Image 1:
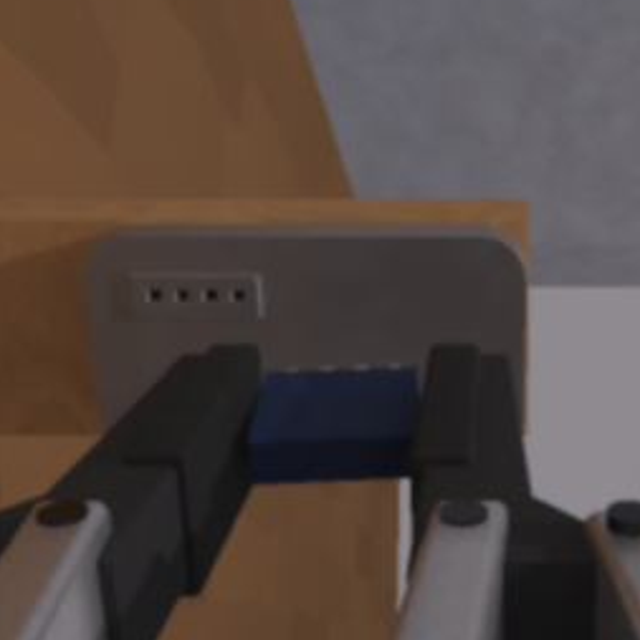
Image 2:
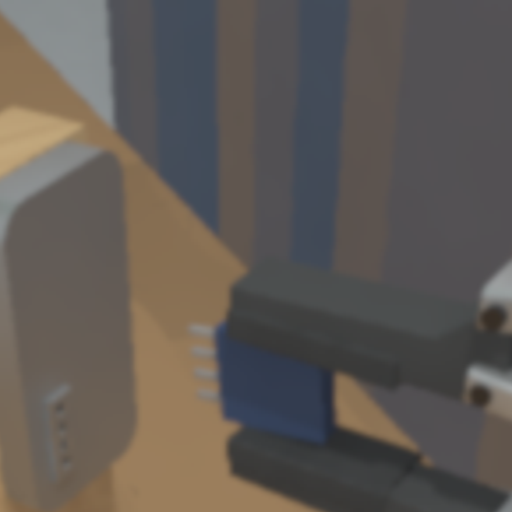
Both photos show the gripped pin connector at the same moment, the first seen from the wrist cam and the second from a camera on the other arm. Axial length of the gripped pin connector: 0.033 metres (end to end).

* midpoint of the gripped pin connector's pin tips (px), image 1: (344, 370)
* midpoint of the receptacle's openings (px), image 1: (196, 296)
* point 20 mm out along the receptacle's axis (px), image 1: (165, 328)
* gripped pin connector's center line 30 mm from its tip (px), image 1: (338, 451)
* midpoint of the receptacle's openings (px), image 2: (64, 436)
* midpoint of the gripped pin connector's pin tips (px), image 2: (194, 362)
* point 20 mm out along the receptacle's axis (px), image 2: (130, 461)
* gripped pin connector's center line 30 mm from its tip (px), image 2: (316, 388)
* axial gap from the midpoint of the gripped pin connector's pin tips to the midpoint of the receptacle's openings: 38.6 mm
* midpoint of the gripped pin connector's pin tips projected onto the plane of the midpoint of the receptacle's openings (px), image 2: (53, 315)
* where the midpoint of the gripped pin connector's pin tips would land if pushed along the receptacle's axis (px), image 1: (372, 301)
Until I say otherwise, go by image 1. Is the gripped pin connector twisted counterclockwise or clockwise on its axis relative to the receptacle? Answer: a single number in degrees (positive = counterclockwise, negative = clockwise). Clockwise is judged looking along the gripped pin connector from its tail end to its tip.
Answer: 0.0
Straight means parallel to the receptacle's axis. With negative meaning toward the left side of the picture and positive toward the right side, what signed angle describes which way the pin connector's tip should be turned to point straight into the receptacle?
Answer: +6.1°
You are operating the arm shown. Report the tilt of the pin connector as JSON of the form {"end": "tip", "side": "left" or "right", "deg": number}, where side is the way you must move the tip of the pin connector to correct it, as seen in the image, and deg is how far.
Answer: {"end": "tip", "side": "right", "deg": 6.1}
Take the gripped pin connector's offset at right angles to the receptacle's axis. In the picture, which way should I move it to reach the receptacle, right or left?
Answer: left
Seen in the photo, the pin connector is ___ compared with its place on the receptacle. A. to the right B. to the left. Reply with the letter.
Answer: A
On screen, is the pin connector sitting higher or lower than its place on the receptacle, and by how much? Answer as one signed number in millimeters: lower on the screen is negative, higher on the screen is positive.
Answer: -0.9 mm
